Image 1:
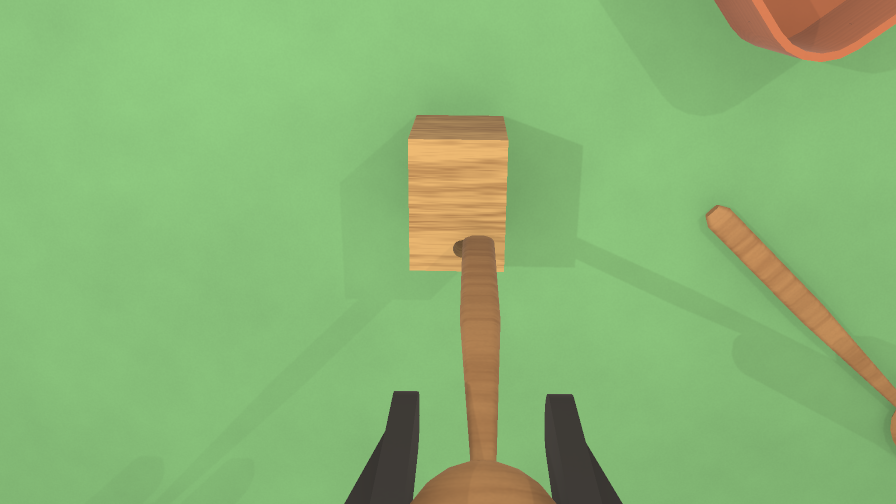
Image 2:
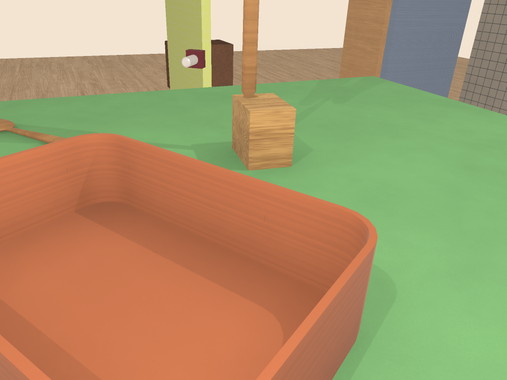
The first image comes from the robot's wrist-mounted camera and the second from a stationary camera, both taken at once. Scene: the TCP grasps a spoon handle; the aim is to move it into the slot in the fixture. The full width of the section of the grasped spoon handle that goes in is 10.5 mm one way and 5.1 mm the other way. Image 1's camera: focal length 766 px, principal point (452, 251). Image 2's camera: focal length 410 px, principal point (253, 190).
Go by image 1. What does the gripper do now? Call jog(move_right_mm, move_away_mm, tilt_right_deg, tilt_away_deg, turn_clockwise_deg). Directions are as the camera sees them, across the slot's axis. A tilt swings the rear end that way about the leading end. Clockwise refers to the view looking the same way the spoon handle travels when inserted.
jog(-2.7, 3.6, 0, 0, 0)
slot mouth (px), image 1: (470, 249)
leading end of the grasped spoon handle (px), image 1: (478, 239)
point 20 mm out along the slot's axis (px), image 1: (470, 271)
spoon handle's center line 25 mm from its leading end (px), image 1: (478, 267)
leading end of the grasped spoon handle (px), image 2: (248, 96)
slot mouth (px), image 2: (250, 96)
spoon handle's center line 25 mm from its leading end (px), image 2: (249, 60)
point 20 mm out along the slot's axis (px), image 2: (251, 68)
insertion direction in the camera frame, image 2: [-0.03, 0.89, 0.45]
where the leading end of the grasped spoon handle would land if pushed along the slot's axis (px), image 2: (248, 98)
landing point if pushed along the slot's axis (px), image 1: (478, 238)
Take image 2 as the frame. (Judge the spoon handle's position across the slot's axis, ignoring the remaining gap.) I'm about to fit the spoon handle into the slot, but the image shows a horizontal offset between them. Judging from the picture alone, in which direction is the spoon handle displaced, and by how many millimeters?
Left, 1 mm.
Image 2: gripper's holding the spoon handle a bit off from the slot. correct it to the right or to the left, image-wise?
to the right
